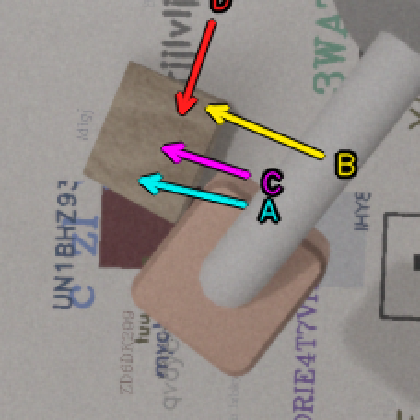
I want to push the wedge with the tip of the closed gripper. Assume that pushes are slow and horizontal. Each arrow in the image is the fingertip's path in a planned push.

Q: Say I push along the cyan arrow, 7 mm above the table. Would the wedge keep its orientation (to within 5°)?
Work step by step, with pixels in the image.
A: The push goes from (243, 204) to (142, 180).
In the image, it goes mostly left.
The center of mass is at (167, 145).
The push's line passes below the center of mass.
Pushing left, below the center of mass, turns it clockwise.
Answer: No.
